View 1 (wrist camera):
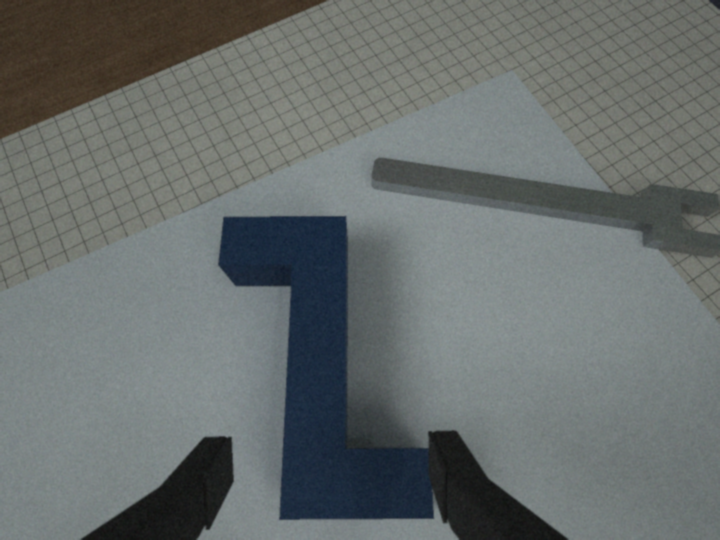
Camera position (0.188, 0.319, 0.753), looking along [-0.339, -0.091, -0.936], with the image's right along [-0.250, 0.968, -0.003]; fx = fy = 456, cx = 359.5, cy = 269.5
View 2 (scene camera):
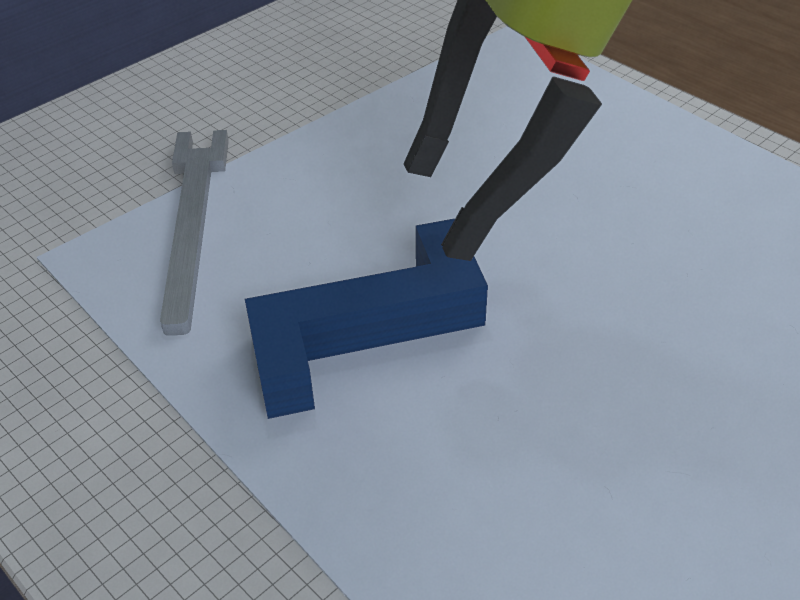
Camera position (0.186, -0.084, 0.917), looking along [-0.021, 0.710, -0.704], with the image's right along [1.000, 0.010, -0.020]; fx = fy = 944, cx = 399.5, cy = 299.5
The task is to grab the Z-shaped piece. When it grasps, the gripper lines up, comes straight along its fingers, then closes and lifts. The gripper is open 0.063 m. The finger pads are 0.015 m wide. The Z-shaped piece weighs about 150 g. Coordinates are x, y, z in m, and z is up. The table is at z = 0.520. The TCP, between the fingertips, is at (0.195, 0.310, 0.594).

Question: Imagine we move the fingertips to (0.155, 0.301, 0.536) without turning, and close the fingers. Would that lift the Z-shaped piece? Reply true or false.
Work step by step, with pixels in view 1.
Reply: Open fingertips: (274, 360) and (408, 357)
Their height above the table: 0.016 m
Way in: clear.
The fingers overlap it by 0.021 m from their tips.
Width at the pads: 0.025 m
Once gripped, the pads press on it head-on.
Weight: about 150 g
Center of mass: (319, 356)
The pads can hold that.
Answer: true

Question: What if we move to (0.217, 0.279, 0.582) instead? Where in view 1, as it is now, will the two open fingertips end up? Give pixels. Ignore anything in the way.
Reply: (131, 502) and (319, 497)

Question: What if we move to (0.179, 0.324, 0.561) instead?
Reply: (300, 422) and (457, 418)

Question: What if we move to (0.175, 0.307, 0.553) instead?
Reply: (267, 403) and (415, 399)

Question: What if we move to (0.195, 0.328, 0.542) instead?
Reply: (304, 465) and (452, 461)

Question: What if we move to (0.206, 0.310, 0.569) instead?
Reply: (241, 486) and (413, 482)

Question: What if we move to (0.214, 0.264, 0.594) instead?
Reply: (74, 483) and (272, 478)

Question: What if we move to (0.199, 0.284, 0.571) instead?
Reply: (177, 449) and (346, 444)
